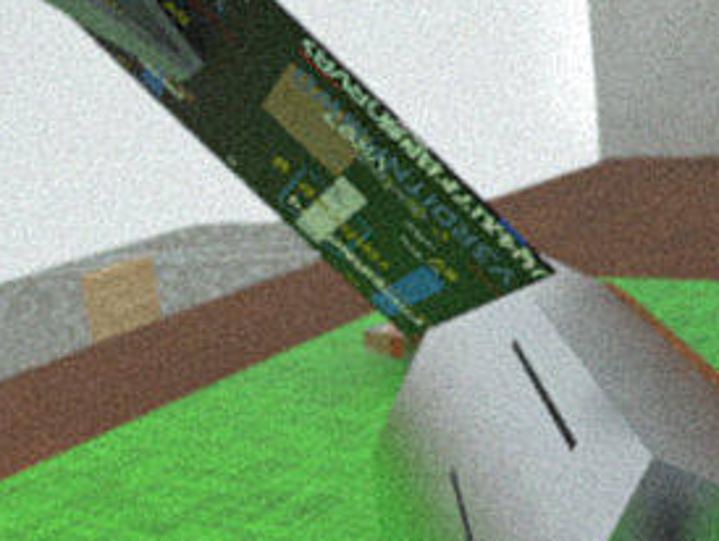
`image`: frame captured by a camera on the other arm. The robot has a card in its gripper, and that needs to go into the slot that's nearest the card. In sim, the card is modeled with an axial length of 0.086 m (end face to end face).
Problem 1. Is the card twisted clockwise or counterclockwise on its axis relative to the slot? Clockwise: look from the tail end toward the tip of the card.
counterclockwise

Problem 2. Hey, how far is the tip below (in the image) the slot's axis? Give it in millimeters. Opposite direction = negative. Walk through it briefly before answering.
Tip at (472, 310), slot at (539, 386)
Gap along the axis ≈ 14.3 mm
Pushed straight in, it lands at (555, 347)
Its miss has a component of 42.8 px toward the top of the picture
Scale that way ≈ 6.49 px/mm
Offset = 42.8 / 6.49 = 6.6 mm
=> -6.6
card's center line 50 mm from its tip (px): (230, 80)
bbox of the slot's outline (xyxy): [511, 338, 576, 451]
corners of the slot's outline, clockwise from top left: (515, 338), (576, 440), (570, 451), (511, 346)
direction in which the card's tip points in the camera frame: [0.71, 0.67, 0.20]
